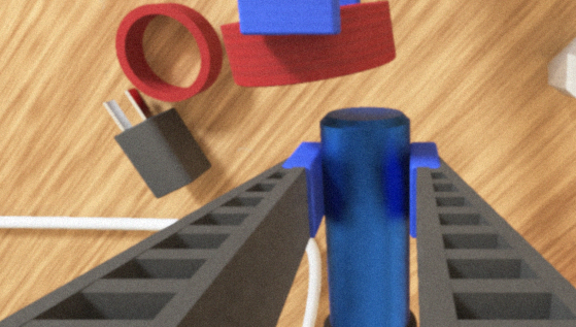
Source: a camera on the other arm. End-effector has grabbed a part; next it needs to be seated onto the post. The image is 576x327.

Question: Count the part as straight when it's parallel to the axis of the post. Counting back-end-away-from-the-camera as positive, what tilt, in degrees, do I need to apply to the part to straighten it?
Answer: 3 degrees
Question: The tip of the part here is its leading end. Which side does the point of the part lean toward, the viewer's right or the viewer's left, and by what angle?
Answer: The viewer's right, 8°
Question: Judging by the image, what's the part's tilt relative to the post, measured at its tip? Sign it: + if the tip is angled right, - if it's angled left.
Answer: 8°
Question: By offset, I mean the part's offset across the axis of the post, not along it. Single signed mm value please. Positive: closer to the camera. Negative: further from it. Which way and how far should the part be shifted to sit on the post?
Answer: 3.4
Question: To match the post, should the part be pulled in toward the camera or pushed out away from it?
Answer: Pulled in
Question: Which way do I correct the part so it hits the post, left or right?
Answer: right
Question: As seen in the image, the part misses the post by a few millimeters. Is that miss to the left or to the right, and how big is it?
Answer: To the left, 12.5 mm
